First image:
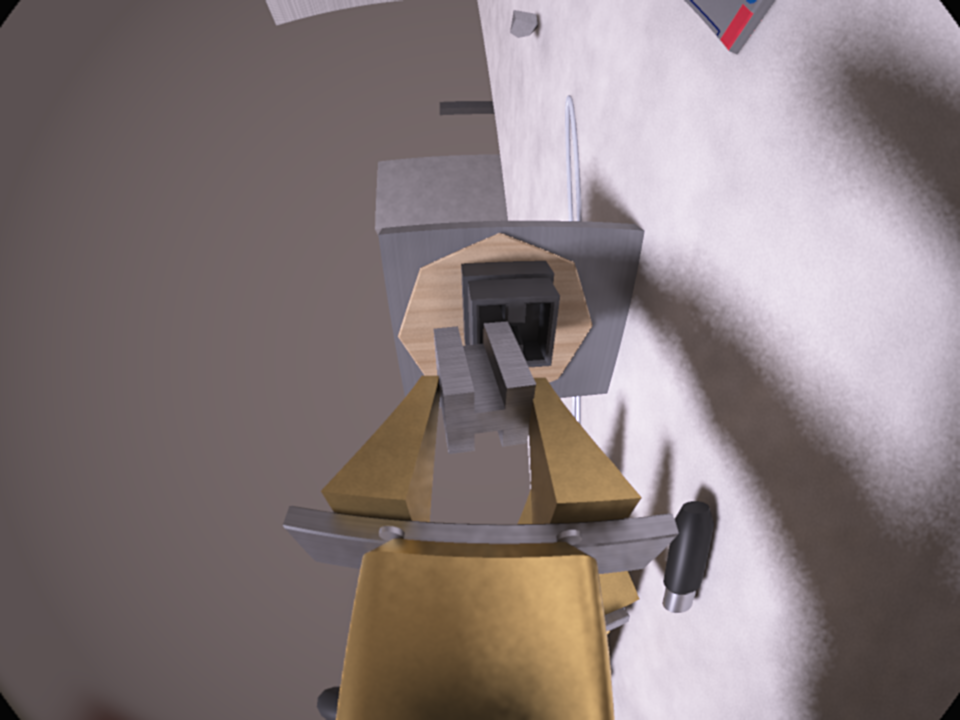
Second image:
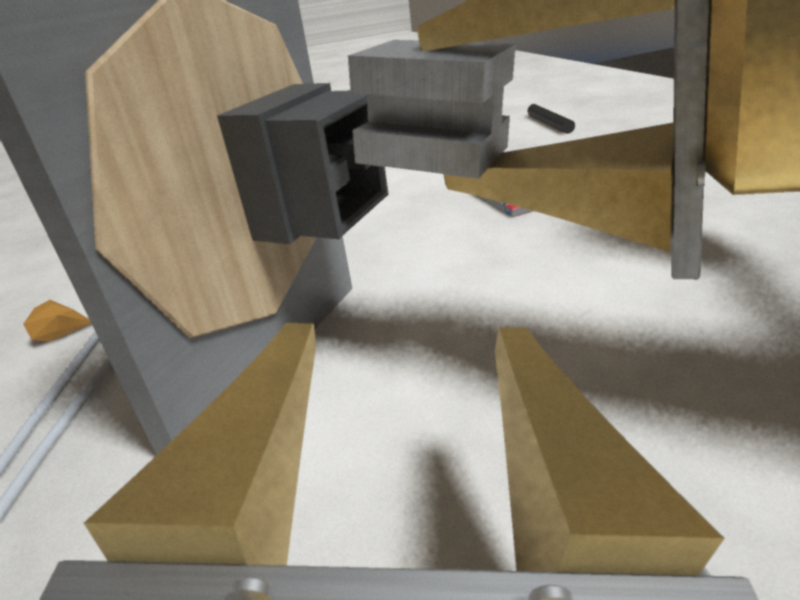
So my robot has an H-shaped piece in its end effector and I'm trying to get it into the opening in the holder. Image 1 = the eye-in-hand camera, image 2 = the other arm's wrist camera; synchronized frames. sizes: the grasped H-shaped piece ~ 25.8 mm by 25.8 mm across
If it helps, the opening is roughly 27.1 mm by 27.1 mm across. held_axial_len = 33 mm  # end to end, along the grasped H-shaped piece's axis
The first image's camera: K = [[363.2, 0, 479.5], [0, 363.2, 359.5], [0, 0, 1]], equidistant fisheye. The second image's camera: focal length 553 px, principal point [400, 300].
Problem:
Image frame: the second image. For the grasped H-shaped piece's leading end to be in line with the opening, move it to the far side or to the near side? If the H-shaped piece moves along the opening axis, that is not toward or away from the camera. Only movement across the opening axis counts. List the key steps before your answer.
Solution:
The second image: leading end at [375, 100], opening at [358, 162]
The first image: leading end at [471, 354], opening at [514, 335]
Let g be the gap along the axis, d the offset away from the second image's camera, and s the offset downward in the second image
s ≈ -16.5 mm
In the second image it looks 4.4 mm out along the axis: 0.87 g + 0.49 d + 0.03 s = 4.4
In the first image it looks 1.9 mm out along the axis: 0.58 g - 0.69 d + 0.44 s = 1.9
Solving: g = 8.9 mm, d = -5.8 mm
Answer: far side

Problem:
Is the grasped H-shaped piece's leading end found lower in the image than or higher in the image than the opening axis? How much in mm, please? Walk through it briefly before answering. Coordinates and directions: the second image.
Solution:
Leading end at [375, 100], opening at [358, 162]
Gap along the axis ≈ 8.9 mm
Pushed straight in, it lands at [346, 100]
Its miss has a component of 61.7 px toward the top of the picture
Scale that way ≈ 3.73 px/mm
Offset = 61.7 / 3.73 = 16.5 mm
Answer: higher, 16.5 mm

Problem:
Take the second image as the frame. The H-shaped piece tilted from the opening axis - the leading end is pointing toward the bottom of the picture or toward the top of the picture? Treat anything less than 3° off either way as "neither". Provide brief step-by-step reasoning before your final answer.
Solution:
Leading end at [375, 100]
30 mm back along its center line: [484, 108]
If it were straight, that would be at [485, 97]
The difference has a component of 11.7 px toward the bottom of the picture
At about 4.35 px/mm, that's 11.7 / 4.35 = 2.7 mm
Its tail end leans asin(2.7 / 30) = 5° that way, so its leading end points toward the top of the picture
Answer: up

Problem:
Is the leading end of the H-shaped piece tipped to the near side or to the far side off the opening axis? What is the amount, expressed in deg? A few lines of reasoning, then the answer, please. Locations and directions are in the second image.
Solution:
Leading end at [375, 100]
30 mm back along its center line: [484, 108]
If it were straight, that would be at [485, 97]
The difference has a component of 0.6 px to the far side
At about 1.2 px/mm, that's 0.6 / 1.2 = 0.5 mm
Its tail end leans asin(0.5 / 30) = 1° that way, so its leading end points to the near side
Answer: near side, 1°

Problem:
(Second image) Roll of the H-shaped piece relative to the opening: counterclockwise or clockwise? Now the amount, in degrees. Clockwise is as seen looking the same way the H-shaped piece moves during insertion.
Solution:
clockwise, 1°
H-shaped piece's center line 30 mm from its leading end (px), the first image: [487, 414]
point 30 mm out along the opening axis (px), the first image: [530, 387]
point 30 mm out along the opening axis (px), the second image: [456, 165]
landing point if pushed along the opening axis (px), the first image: [469, 341]

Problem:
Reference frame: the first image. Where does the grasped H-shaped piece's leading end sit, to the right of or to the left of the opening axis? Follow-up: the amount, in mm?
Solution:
left, 17.5 mm
